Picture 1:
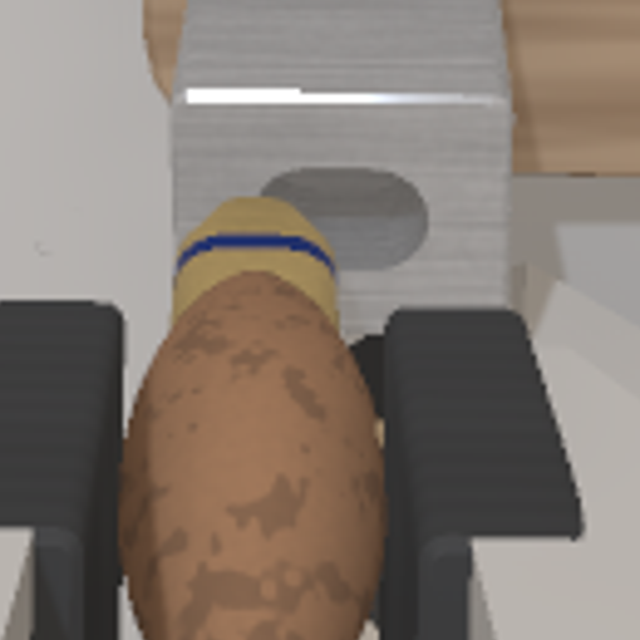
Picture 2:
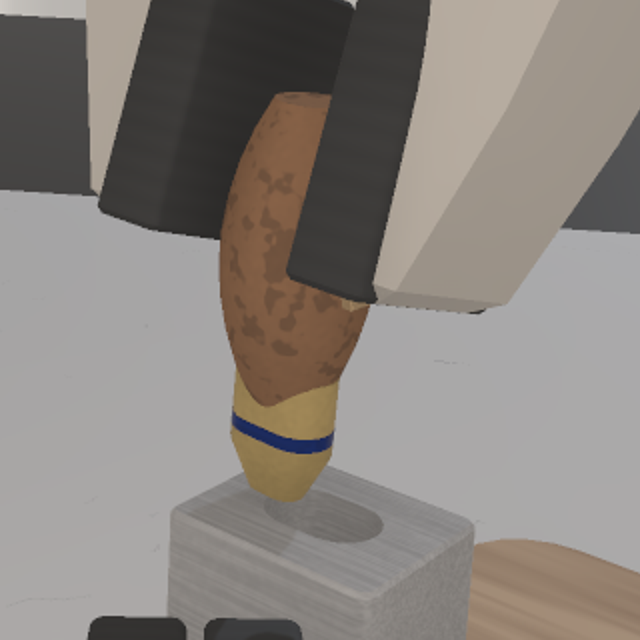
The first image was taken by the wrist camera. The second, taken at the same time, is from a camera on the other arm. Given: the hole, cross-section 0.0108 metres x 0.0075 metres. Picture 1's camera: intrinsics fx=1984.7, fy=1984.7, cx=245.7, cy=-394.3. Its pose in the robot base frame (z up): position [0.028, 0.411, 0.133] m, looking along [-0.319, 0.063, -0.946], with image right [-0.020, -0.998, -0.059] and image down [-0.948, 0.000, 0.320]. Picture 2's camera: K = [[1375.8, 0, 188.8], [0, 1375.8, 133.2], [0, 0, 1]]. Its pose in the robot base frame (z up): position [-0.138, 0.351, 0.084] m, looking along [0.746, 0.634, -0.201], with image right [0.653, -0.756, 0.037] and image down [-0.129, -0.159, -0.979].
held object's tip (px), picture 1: (256, 221)
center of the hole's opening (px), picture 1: (340, 219)
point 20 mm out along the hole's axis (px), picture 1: (335, 455)
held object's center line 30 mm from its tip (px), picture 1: (250, 613)
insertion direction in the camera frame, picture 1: [0.06, -0.32, 0.95]
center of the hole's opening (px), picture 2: (322, 514)
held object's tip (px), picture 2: (276, 488)
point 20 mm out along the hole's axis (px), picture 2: (336, 291)
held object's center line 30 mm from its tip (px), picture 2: (306, 159)
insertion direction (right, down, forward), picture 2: [-0.04, 0.98, 0.20]
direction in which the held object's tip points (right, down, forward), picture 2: [-0.07, 0.97, 0.23]
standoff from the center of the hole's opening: 1 mm
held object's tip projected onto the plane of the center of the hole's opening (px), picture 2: (276, 494)
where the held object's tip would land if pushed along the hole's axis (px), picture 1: (256, 215)

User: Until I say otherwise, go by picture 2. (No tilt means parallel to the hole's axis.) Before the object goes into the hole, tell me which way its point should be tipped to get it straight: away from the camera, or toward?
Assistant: Toward

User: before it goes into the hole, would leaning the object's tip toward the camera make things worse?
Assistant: no

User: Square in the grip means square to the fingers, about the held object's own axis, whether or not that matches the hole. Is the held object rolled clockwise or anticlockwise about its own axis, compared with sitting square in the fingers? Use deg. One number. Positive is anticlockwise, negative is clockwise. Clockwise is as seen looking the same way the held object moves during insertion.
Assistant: 0

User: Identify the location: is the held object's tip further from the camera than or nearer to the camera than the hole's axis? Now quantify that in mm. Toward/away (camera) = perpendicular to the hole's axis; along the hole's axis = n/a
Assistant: further, 3 mm
